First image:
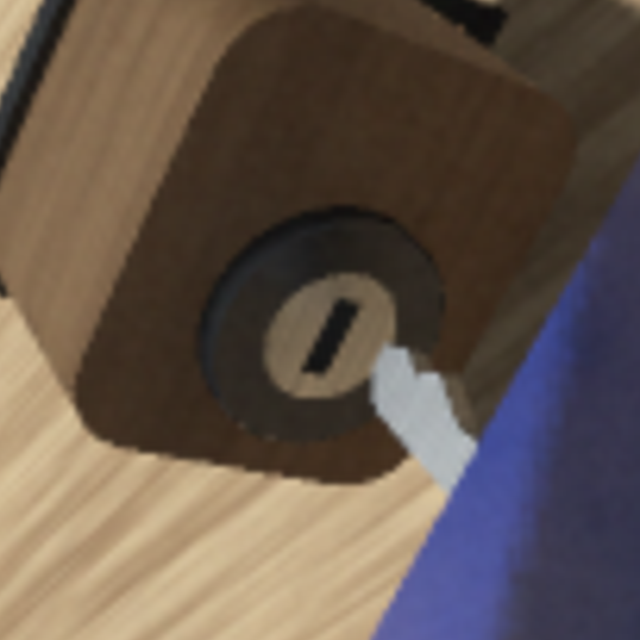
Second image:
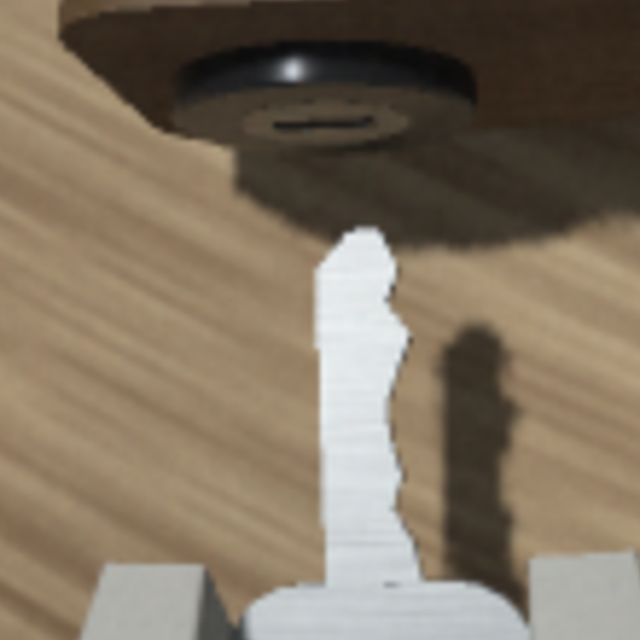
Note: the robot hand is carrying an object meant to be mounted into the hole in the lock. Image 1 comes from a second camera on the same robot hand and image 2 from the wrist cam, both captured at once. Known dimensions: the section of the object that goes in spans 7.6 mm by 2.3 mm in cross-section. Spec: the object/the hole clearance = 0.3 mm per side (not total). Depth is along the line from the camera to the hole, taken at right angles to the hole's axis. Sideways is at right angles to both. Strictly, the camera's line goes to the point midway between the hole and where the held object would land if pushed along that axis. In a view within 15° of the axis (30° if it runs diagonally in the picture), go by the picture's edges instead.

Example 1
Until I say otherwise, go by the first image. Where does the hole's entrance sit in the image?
[331, 337]

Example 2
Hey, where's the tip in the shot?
[389, 358]

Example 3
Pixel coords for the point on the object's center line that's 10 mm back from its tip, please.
[441, 417]

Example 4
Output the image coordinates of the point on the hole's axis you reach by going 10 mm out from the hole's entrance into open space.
[378, 391]

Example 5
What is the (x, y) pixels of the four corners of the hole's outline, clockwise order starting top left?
[337, 297], [363, 303], [325, 376], [300, 370]

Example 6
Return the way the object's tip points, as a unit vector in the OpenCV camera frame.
[-0.49, -0.58, 0.65]

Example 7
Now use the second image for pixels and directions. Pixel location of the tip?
[365, 233]

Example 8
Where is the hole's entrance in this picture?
[325, 123]

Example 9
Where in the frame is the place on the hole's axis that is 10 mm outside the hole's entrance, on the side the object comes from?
[327, 247]

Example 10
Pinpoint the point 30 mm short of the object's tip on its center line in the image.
[380, 616]

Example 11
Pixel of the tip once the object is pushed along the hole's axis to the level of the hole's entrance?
[362, 122]

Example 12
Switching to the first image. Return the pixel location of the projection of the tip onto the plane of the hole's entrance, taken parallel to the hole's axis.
[346, 310]

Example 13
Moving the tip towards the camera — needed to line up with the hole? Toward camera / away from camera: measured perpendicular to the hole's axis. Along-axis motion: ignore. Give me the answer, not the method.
no

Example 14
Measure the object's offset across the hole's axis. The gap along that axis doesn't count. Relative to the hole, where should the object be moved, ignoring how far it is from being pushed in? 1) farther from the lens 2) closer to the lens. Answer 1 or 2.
1

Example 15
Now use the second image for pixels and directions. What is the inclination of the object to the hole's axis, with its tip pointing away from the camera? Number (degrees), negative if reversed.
0
